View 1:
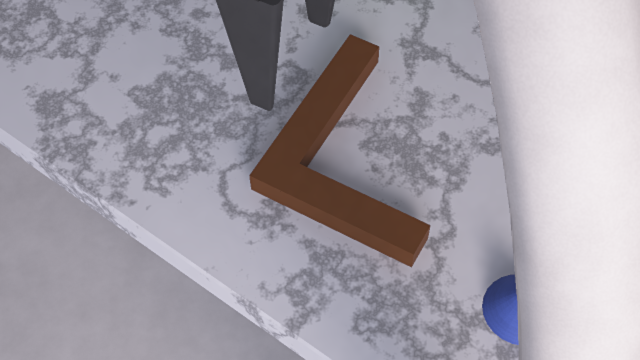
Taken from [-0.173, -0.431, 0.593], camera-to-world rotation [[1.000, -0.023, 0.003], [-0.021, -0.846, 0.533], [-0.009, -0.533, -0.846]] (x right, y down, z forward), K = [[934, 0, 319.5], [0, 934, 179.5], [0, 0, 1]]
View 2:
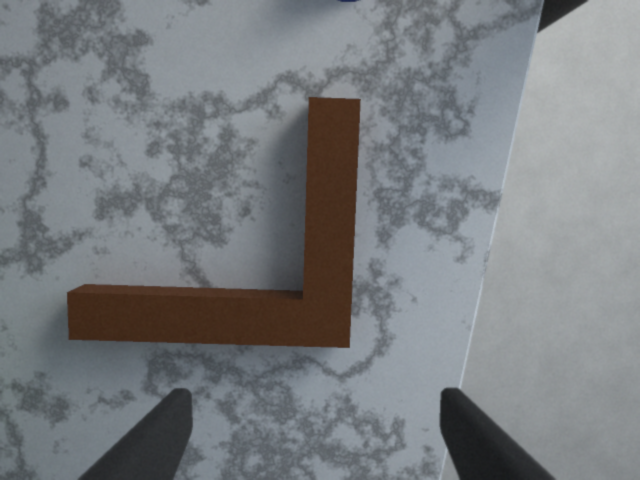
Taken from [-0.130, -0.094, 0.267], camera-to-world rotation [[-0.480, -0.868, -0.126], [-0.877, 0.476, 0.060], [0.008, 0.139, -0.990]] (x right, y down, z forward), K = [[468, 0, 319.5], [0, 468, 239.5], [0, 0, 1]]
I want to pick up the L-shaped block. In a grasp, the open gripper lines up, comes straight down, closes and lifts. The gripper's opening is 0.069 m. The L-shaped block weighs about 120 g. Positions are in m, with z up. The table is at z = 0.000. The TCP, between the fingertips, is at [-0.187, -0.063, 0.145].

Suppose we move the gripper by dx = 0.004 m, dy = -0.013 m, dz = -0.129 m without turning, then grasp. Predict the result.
It's held firmly, and lifts cleanly.

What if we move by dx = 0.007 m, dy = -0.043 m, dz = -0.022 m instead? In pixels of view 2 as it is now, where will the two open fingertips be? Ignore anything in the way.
[316, 297] and [533, 296]

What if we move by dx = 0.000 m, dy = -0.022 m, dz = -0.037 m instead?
[274, 329] and [469, 329]
